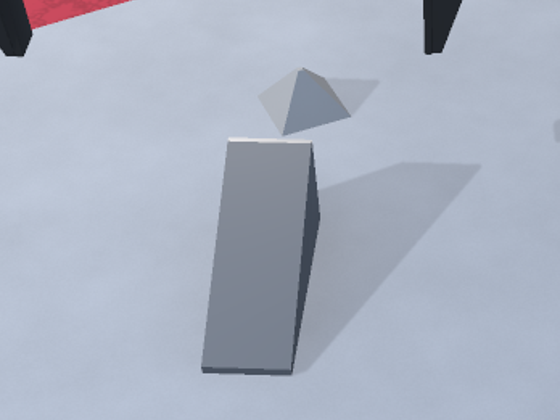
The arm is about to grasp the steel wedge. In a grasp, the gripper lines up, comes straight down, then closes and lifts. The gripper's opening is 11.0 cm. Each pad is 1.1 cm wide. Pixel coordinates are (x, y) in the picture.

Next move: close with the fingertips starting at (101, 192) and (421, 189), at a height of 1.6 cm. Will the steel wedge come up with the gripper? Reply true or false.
true
